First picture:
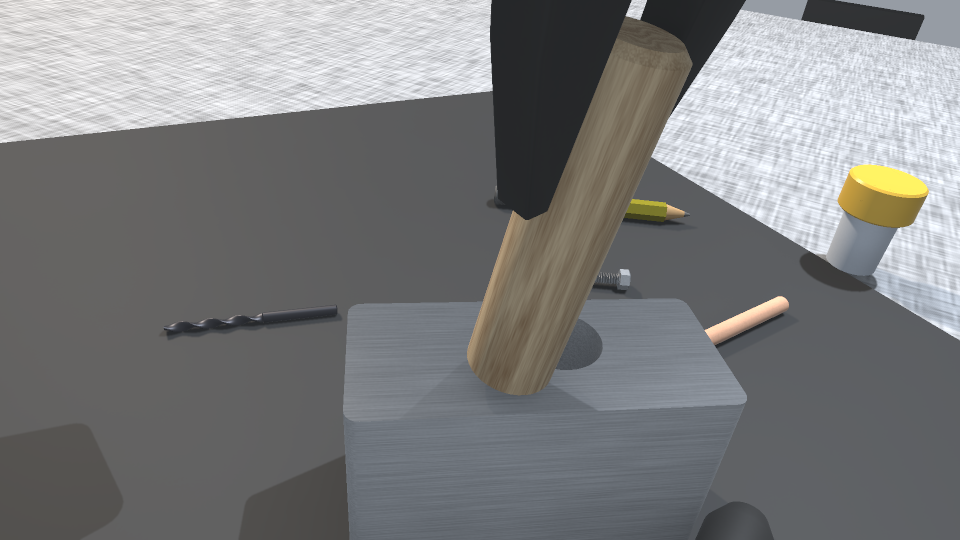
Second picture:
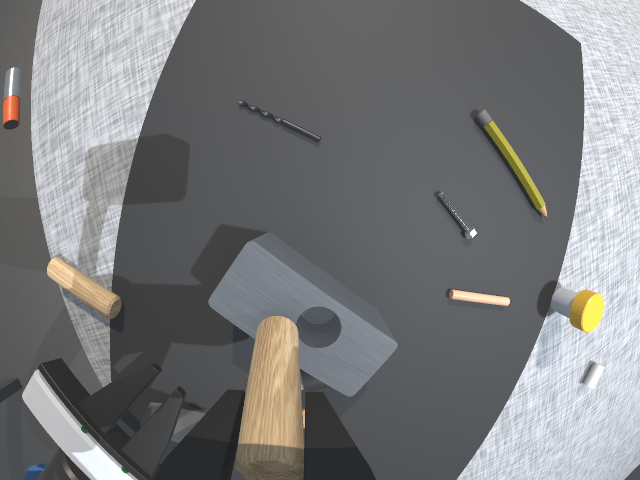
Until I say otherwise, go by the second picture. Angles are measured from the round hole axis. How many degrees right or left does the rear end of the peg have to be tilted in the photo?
6° left.
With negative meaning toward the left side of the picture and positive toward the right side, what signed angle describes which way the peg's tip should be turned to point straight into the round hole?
+6°
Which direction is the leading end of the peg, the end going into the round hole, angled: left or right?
left
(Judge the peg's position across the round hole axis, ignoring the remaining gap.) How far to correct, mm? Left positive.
-20 mm
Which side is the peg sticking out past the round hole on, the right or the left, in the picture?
left
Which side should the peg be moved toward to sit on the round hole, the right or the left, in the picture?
right
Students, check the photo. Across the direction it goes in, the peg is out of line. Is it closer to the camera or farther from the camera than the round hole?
Farther
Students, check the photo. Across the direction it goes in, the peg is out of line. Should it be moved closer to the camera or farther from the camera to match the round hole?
Closer
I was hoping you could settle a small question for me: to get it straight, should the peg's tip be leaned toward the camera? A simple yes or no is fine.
No
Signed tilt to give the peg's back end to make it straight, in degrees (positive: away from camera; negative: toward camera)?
-8°
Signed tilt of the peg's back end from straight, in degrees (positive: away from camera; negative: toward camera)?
+8°
